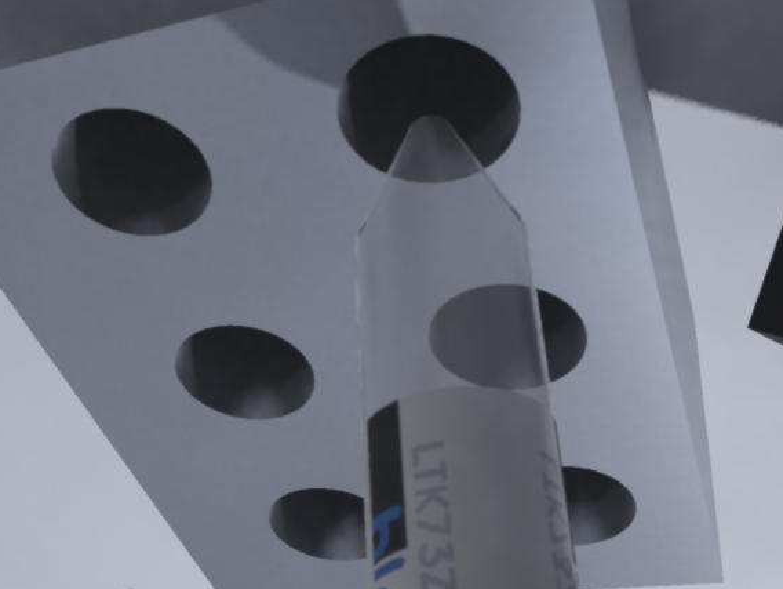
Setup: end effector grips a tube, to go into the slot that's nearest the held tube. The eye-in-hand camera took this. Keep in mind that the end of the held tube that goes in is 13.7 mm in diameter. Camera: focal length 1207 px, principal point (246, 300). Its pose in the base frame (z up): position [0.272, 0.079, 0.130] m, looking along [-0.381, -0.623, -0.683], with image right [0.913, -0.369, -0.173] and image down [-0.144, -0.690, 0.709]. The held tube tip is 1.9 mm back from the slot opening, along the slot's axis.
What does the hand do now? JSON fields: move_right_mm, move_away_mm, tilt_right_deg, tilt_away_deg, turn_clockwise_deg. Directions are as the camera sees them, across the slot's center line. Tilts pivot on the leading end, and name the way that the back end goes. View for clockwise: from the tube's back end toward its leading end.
{"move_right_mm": -0.4, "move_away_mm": -0.3, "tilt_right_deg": -9, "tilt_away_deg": -10, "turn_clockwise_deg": 0}
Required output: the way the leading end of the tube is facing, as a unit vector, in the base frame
[-0.08, 0.22, -0.97]
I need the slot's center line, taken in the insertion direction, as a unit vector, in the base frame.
[0.00, 0.00, -1.00]
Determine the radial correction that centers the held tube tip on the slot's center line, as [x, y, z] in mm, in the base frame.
[-0.2, 0.4, 0.0]
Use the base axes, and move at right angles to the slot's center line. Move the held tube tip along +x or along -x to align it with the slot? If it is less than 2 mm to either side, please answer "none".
none
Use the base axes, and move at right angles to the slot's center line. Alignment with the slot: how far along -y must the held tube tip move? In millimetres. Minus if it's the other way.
-0.4
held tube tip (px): (429, 129)
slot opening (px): (427, 112)
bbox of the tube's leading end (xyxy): [409, 115, 450, 142]
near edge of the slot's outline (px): (436, 35)
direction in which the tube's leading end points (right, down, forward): [0.02, -0.83, 0.56]
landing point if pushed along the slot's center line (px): (431, 115)
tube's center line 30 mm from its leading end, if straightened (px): (399, 397)
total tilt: 13°
